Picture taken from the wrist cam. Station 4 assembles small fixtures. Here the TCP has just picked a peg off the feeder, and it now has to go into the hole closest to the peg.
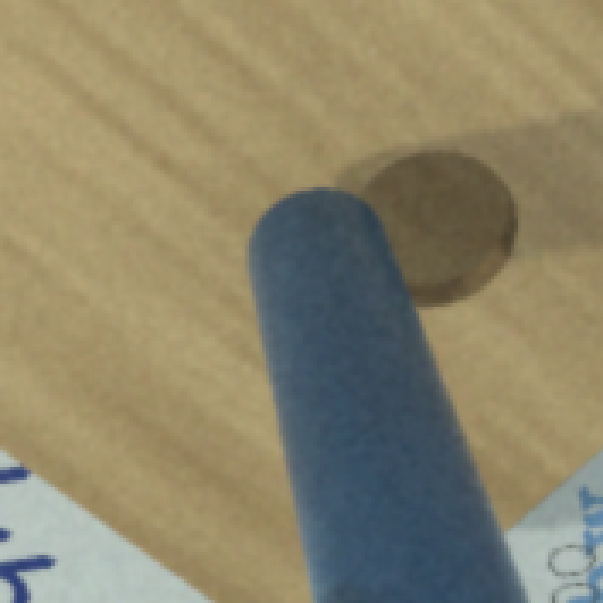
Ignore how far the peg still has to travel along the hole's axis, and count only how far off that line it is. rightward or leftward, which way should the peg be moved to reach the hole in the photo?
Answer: rightward

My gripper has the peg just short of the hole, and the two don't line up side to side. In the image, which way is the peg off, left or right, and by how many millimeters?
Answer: Left, 9.1 mm

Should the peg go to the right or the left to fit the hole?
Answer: It should go to the right.

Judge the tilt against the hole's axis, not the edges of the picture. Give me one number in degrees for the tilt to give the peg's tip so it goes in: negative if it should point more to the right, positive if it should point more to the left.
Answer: -3°
